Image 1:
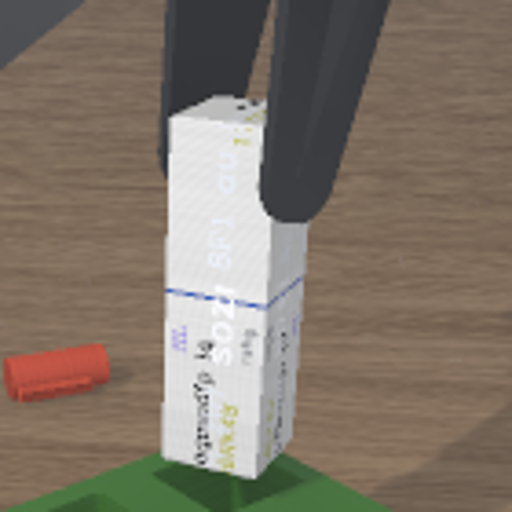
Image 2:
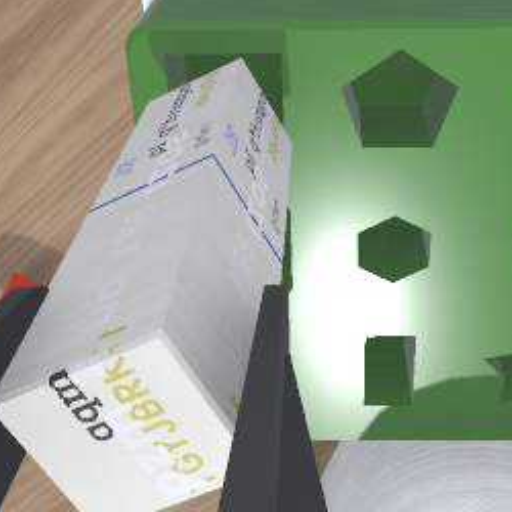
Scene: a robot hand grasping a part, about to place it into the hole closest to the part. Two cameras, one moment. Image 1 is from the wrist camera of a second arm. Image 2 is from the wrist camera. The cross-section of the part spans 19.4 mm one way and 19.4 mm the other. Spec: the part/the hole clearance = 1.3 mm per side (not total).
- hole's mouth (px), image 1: x=227, y=477
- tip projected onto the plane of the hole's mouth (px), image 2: x=226, y=105
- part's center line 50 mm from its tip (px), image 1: x=240, y=198
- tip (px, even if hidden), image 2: x=221, y=121
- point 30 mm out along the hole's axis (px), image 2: x=200, y=200
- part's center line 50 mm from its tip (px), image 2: x=161, y=322
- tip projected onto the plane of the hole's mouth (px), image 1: x=227, y=477
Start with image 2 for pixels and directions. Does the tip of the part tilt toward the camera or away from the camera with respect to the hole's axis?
away
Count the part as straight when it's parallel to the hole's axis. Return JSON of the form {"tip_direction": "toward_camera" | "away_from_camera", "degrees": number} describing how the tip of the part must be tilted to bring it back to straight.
{"tip_direction": "toward_camera", "degrees": 2}
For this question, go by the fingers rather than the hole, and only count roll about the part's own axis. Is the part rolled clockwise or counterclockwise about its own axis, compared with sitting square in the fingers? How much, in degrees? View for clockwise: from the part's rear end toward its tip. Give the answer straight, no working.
counterclockwise, 26 degrees
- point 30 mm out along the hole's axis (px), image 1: x=229, y=337
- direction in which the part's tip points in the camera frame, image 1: [-0.01, 0.87, 0.50]
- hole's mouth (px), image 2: x=226, y=105
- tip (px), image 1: x=227, y=450
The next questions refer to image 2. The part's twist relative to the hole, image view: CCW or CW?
CCW
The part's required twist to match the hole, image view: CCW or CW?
CW
